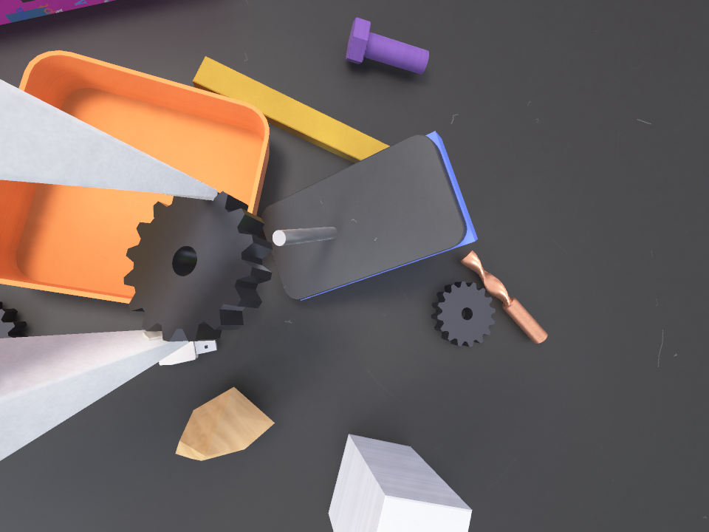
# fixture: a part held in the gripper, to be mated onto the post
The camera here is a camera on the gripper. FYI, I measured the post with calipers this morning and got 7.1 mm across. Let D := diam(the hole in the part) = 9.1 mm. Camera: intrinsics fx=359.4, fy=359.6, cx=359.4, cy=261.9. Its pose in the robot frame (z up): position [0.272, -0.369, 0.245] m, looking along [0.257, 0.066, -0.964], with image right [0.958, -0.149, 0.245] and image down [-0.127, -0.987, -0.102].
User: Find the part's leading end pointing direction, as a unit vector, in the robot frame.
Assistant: [0.51, -0.15, -0.85]
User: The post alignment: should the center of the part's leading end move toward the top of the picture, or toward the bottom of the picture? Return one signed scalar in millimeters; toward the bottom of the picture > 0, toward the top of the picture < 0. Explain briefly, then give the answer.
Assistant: Leading end at x=208, y=266, post at x=279, y=238
Gap along the axis ≈ 47.1 mm
Pushed straight on, it lands at x=289, y=252
Its miss has a component of 16.1 px toward the bottom of the picture
Scale that way ≈ 2.26 px/mm
Offset = 16.1 / 2.26 = 7.1 mm
Answer: -7.1
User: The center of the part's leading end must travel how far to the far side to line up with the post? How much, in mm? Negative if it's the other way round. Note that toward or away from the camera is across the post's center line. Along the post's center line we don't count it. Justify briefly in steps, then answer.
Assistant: Leading end at x=208, y=266, post at x=279, y=238
Gap along the axis ≈ 47.1 mm
Pushed straight on, it lands at x=289, y=252
Its miss has a component of 8.2 px to the near side
Scale that way ≈ 1.9 px/mm
Offset = 8.2 / 1.9 = 4.3 mm
Answer: +4.3
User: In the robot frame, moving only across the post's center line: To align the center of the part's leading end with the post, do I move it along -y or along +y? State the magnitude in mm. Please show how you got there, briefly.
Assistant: Move toward the bottom of the picture ≈ -7.1 mm, along [0.02, -0.99, -0.14]
Move to the far side ≈ 4.3 mm, along [-0.79, 0.07, -0.60]
y: -7.1 × -0.99 + 4.3 × 0.07 = 7.3 mm
Answer: +y, 7.3 mm
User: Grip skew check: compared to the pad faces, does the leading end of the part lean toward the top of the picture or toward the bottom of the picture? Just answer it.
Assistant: down
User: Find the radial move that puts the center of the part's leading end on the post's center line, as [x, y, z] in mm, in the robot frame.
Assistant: [-3.6, 7.3, -1.6]
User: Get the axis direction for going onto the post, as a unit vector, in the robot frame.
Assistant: [0.61, 0.12, -0.78]
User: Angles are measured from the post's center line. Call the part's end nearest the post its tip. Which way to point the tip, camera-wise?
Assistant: Toward the camera.
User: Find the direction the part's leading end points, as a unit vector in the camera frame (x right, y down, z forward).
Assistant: [0.30, 0.17, 0.94]
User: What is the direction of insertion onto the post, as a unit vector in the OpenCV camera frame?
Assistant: [0.37, -0.12, 0.92]
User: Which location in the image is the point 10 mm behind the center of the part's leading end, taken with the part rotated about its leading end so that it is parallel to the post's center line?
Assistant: x=183, y=270
